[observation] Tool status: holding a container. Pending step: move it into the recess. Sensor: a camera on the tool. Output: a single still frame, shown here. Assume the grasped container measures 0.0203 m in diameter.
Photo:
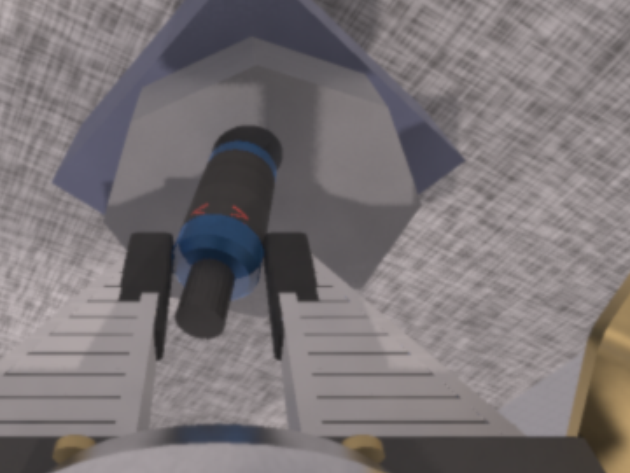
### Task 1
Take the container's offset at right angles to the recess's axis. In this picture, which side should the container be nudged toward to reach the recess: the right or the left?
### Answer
It should be nudged toward the right.
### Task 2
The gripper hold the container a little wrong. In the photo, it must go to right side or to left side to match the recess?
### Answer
Right side
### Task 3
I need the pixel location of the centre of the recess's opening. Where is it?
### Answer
[247, 156]
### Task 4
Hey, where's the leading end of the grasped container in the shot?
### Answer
[242, 167]
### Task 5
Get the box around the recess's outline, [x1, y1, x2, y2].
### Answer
[211, 125, 282, 184]
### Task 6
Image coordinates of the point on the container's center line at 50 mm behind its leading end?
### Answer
[204, 305]
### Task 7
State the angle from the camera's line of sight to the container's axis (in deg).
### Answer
36°
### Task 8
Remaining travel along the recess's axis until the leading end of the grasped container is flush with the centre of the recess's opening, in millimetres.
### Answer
7.0 mm
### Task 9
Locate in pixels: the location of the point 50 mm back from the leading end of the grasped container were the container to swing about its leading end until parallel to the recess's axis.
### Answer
[253, 309]
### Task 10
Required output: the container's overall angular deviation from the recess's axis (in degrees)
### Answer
12°
